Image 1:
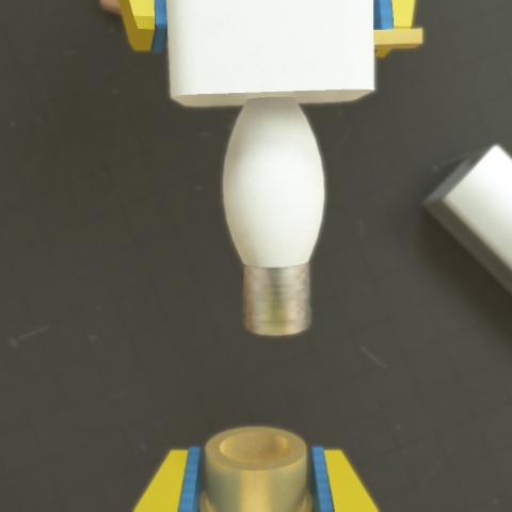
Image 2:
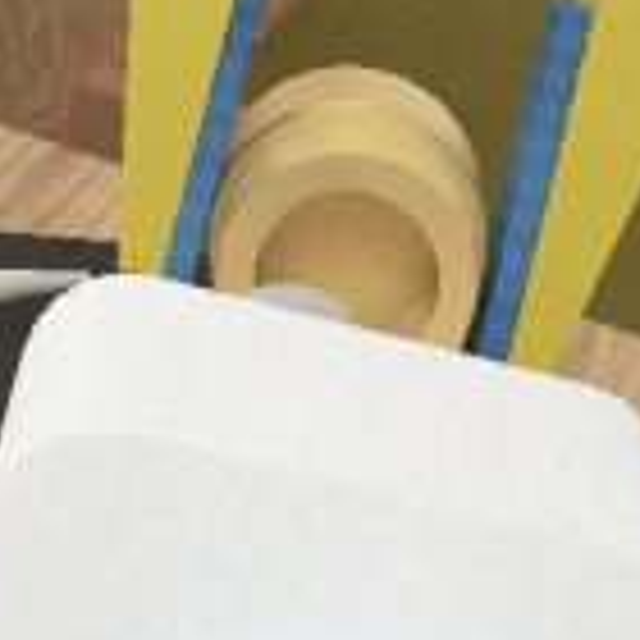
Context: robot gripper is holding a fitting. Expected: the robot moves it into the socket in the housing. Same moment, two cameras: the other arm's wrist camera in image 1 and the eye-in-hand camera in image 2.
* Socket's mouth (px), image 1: [255, 446]
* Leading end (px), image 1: [277, 326]
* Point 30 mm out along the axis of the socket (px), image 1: [255, 290]
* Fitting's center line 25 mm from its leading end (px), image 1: [273, 193]
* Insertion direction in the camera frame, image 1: [0.00, 1.00, 0.09]
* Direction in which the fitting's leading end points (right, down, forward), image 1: [0.03, 0.99, 0.12]
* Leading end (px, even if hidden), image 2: [283, 377]
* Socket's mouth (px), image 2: [346, 281]
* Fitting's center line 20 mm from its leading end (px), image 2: [288, 480]
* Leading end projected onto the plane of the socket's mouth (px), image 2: [291, 278]
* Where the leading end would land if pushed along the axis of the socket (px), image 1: [277, 445]
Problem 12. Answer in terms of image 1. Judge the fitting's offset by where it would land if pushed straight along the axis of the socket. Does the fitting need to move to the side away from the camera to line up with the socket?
No
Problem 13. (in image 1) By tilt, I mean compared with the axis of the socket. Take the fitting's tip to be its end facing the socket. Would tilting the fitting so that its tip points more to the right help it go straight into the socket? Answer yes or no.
no
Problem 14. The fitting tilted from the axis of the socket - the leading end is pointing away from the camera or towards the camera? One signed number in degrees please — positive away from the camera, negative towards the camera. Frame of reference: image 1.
1
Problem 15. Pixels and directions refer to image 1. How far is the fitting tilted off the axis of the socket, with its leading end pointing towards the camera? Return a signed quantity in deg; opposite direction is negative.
-1
